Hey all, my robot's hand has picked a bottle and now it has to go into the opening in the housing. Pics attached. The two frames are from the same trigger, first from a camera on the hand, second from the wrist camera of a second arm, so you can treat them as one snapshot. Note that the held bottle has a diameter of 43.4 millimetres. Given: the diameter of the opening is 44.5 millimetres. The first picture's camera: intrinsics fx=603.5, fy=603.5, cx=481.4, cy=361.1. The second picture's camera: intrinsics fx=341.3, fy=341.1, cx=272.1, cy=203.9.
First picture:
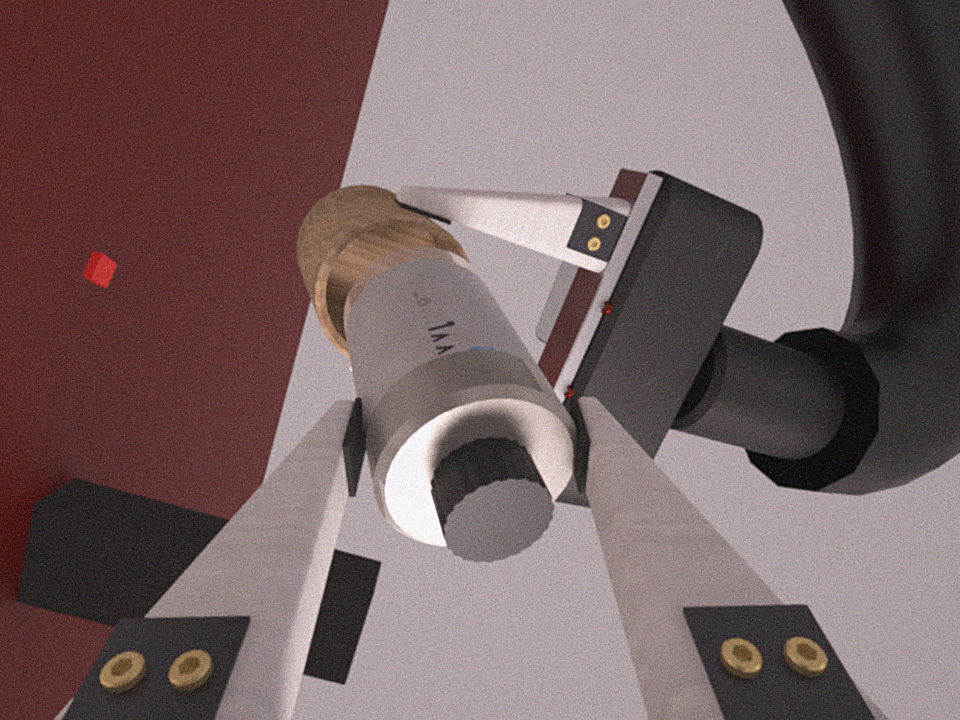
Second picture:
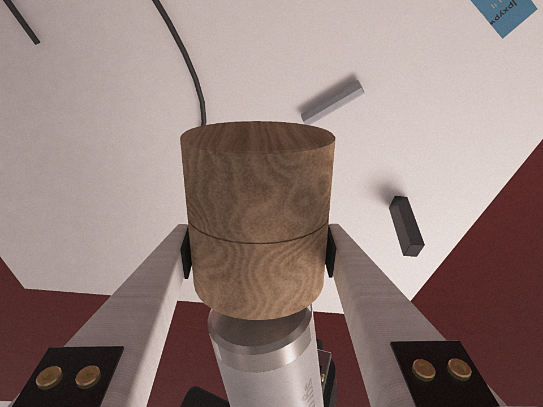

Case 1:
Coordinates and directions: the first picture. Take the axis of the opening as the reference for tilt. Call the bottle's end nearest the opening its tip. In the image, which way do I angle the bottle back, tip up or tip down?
Tip down
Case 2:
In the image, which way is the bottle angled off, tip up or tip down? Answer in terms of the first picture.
Tip up
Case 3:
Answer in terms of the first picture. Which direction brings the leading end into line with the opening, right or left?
left
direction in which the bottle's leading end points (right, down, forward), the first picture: [-0.27, -0.53, 0.81]
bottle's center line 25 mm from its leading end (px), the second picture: (267, 351)
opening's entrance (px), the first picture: (398, 296)
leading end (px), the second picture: (259, 307)
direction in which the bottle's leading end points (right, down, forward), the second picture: [-0.14, -0.90, -0.42]
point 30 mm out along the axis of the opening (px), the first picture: (424, 330)
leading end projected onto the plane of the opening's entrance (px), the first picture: (405, 297)
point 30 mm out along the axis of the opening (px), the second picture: (259, 333)
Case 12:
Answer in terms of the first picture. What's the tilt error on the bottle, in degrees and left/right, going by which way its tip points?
5° right
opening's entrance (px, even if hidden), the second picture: (259, 275)
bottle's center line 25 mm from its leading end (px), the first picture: (434, 356)
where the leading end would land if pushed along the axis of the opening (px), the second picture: (258, 278)
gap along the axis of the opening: 1.41 cm
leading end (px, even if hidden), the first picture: (417, 312)
